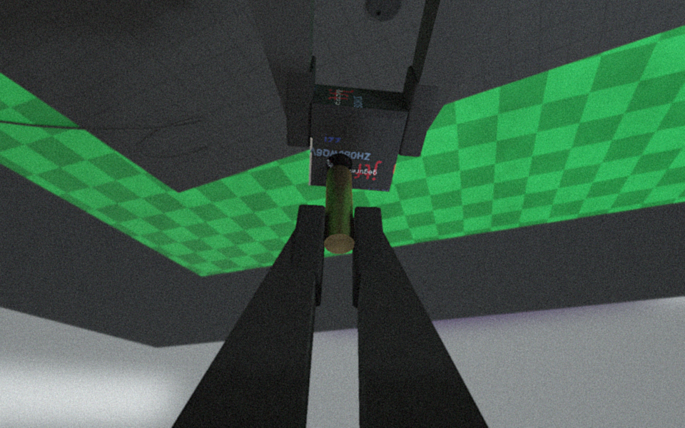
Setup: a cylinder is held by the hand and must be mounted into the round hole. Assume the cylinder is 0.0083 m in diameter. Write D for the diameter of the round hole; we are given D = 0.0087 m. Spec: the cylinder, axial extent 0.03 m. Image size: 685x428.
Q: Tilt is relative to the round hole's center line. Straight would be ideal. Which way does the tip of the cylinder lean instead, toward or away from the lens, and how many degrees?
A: Toward the lens, 2°
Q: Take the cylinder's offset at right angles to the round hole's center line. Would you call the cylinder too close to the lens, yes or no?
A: No
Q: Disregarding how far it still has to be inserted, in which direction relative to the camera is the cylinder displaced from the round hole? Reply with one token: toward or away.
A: away
